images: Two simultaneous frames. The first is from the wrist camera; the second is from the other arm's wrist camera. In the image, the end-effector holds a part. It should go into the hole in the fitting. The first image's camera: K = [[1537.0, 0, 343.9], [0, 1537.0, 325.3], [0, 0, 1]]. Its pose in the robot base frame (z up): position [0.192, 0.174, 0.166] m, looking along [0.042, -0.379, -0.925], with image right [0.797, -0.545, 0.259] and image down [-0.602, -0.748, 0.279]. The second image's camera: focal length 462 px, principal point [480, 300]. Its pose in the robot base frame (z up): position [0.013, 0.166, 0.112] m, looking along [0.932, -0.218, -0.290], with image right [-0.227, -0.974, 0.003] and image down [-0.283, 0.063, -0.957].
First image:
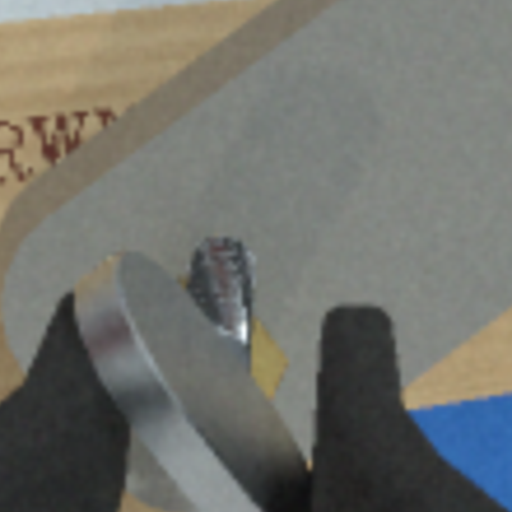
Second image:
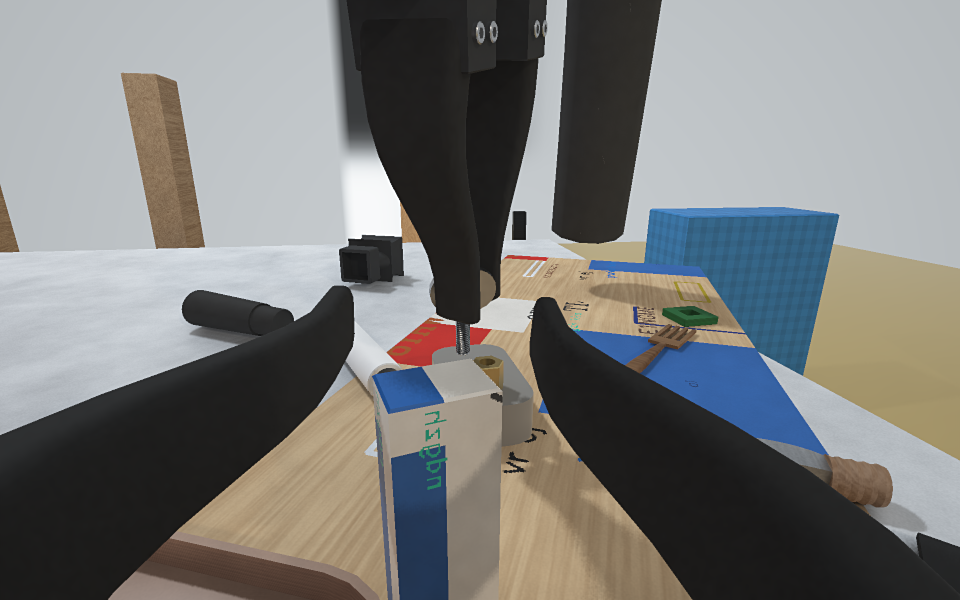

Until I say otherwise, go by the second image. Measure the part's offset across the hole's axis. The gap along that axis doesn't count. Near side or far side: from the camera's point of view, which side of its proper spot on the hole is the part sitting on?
Far side

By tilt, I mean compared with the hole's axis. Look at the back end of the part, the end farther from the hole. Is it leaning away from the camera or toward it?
Toward it

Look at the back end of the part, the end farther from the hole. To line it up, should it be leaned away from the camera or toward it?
Away
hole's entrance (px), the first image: [215, 374]
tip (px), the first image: [223, 265]
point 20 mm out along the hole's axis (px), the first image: [260, 450]
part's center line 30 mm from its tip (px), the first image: [207, 409]
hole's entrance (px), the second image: [487, 361]
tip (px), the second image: [463, 351]
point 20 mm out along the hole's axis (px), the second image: [487, 316]
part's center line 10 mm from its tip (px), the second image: [462, 332]
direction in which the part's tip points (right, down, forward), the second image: [-0.01, 0.86, 0.51]
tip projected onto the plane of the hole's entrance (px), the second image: [463, 357]
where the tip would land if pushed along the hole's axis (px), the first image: [217, 258]

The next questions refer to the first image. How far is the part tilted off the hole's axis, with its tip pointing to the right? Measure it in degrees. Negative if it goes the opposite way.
12.9
